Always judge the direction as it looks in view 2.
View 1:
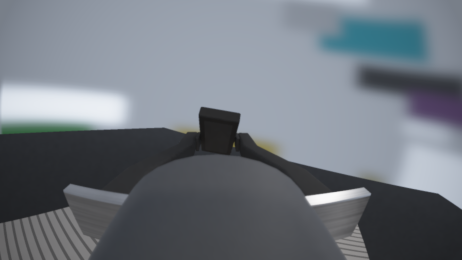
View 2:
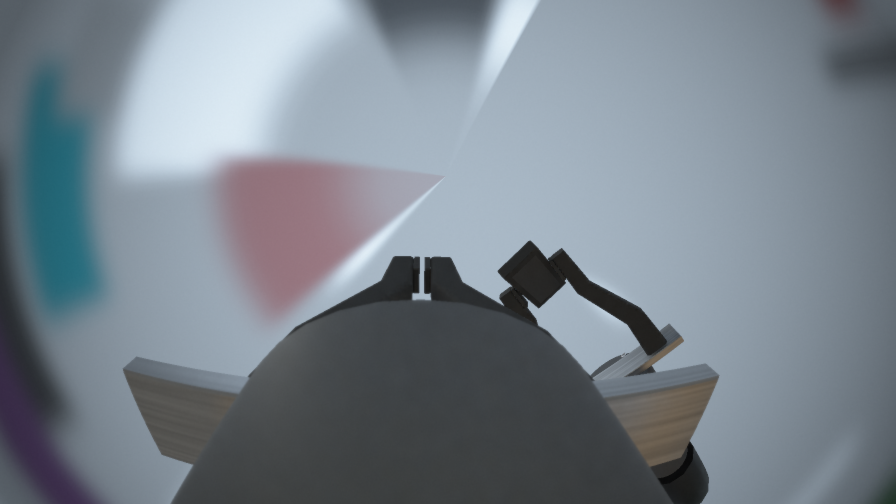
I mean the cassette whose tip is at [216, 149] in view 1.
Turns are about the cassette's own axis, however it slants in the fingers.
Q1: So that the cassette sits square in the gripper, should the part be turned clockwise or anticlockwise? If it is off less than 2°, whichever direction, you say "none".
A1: clockwise
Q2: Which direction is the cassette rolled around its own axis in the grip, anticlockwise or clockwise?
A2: anticlockwise
